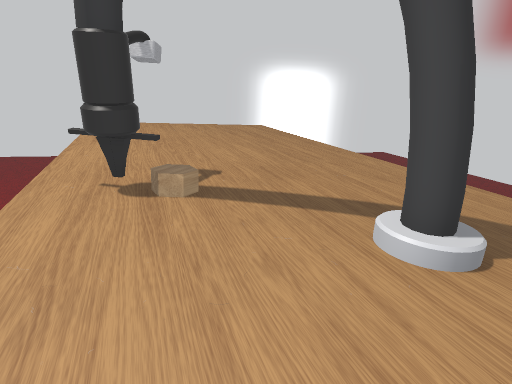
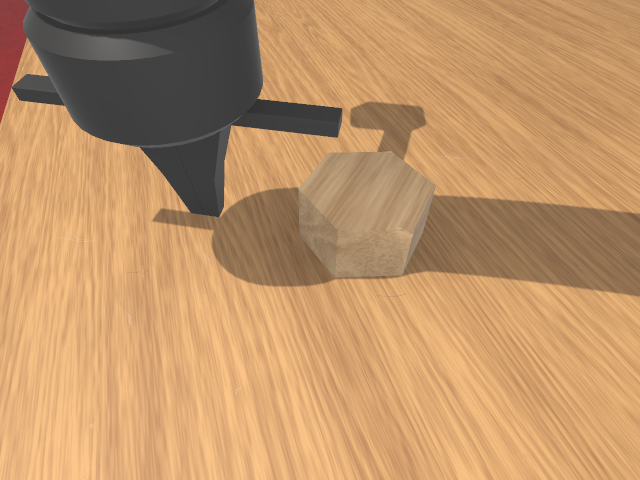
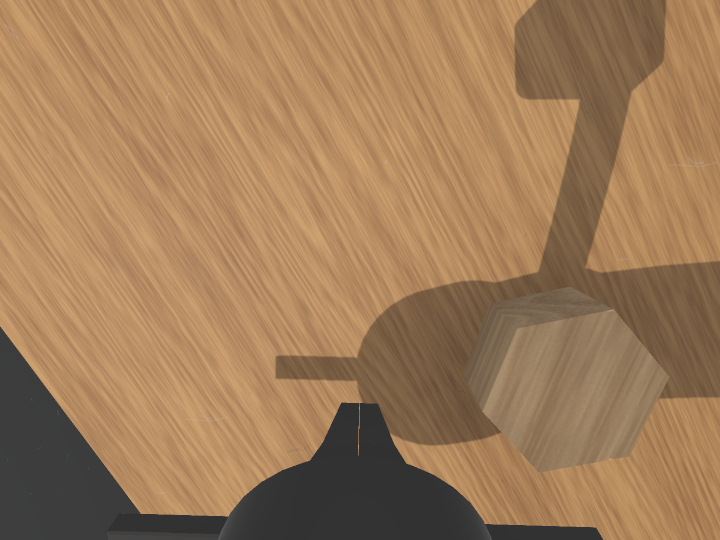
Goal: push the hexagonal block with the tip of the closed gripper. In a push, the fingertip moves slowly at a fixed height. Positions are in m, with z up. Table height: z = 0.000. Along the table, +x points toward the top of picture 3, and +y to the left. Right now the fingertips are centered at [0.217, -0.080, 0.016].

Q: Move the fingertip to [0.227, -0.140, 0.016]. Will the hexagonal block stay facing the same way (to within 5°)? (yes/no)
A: yes

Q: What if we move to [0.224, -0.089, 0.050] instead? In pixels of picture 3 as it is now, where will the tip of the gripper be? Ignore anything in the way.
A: [389, 451]

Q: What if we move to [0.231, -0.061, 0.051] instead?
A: [288, 428]

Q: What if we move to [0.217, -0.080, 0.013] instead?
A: [359, 406]
